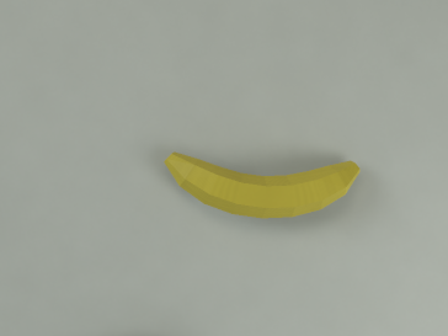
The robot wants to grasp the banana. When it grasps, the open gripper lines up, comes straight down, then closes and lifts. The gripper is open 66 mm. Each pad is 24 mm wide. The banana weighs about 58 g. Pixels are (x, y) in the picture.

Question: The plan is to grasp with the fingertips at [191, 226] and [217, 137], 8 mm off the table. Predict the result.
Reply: It's held firmly, and lifts cleanly.
